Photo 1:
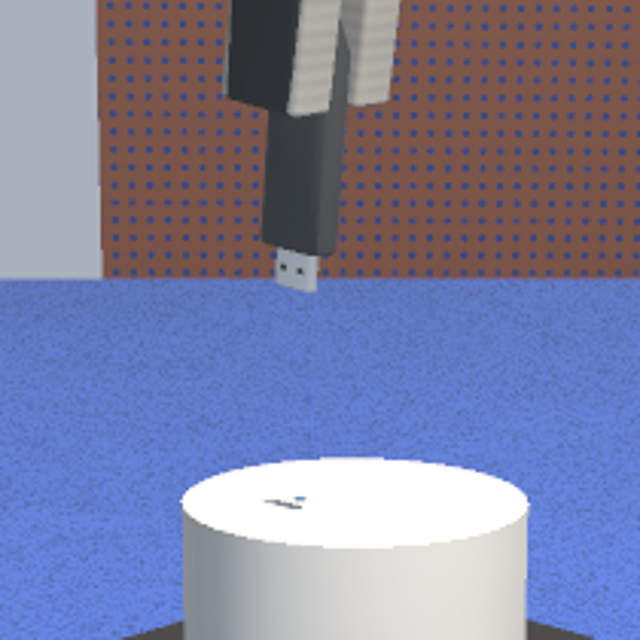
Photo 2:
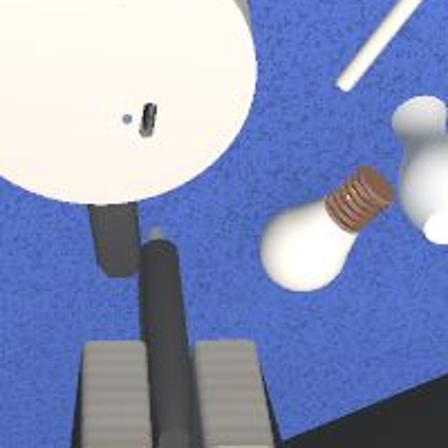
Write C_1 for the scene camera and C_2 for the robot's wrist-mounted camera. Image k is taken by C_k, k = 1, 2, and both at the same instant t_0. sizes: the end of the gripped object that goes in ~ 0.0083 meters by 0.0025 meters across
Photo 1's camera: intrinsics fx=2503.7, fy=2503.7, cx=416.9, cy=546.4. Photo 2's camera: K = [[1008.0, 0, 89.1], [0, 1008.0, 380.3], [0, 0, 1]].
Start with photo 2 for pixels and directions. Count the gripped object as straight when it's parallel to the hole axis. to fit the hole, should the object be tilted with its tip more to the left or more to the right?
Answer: right

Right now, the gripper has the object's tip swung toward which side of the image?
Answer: Left

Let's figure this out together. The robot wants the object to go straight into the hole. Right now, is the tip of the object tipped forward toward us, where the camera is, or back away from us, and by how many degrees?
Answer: Back away from us, 6 degrees.

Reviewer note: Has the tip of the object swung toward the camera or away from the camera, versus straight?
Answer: The tip has swung 6° away from the camera.

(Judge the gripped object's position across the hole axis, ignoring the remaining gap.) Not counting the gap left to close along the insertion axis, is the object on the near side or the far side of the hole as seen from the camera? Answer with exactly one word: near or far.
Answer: near
